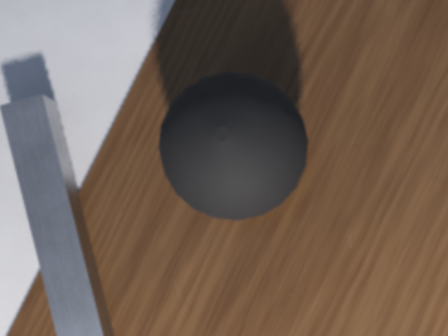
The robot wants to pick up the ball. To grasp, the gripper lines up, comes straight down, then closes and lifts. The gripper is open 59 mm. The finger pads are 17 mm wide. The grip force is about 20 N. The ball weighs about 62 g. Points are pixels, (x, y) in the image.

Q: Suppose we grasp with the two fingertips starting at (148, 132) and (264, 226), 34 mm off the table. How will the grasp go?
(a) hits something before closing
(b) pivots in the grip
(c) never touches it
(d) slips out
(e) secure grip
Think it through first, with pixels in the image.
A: Way in: clear.
The fingers overlap it by 23 mm from their tips.
Width at the pads: 53 mm
Once gripped, the pads press on it about 20° from head-on.
Weight: about 62 g
Center of mass: (234, 146), 17 mm horizontally from the middle of where it's gripped
The pads can hold that.
Answer: e
